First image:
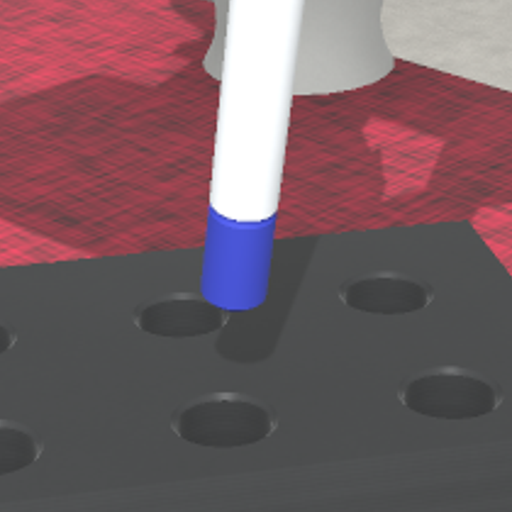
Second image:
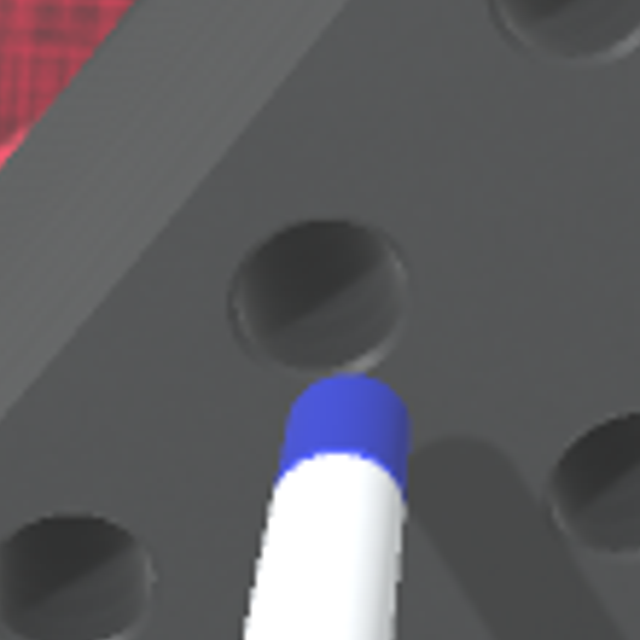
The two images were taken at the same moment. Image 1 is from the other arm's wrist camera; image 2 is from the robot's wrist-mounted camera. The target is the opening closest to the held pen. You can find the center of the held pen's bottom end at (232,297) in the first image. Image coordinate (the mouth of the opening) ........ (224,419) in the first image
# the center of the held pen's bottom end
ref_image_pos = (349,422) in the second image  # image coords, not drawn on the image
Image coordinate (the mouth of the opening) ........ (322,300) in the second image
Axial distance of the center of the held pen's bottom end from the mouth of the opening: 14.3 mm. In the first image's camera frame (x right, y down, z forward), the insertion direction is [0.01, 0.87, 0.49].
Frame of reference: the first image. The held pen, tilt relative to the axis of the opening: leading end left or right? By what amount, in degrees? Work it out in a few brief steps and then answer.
Leading end at (232,297)
30 mm back along its center line: (261,46)
If it were straight, that would be at (228,25)
The difference has a component of 32.5 px right
At about 10.27 px/mm, that's 32.5 / 10.27 = 3.2 mm
Its back end leans asin(3.2 / 30) = 6° that way, so its leading end points left
=> left, 6°

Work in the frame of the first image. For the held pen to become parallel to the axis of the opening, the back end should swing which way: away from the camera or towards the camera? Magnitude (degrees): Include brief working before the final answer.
If it were straight, the held pen would be seen about 63° from end-on
It's seen about 54° from end-on
Its back end leans 63 - 54 = 9° towards the camera, so its leading end points away from the camera
=> away, 9°

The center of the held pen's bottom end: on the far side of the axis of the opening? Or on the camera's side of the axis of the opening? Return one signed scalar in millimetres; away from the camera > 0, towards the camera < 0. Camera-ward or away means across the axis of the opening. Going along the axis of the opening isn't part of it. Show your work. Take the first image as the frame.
The first image: leading end at (232,297), opening at (224,419)
The second image: leading end at (349,422), opening at (322,300)
Let g be the gap along the axis, d the offset away from the first image's camera, and s the offset to the right in the first image
s ≈ 1.1 mm
In the first image it looks 12.9 mm out along the axis: 0.86 g + 0.51 d = 12.9
In the second image it looks 7.5 mm out along the axis: 0.43 g + 0.82 d + 0.38 s = 7.5
Solving: g = 14.3 mm, d = 1.1 mm
=> 1.1
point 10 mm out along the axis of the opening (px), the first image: (222,338)
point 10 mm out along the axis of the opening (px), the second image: (343,367)
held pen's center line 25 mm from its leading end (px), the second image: (321,620)
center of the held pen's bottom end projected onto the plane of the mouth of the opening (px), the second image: (319,321)
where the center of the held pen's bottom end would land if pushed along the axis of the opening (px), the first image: (234,414)

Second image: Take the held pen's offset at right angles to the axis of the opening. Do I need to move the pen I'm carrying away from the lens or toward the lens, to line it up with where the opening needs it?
I need to move it toward the lens.

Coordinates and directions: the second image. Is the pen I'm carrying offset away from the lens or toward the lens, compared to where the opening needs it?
It's offset away from the lens.
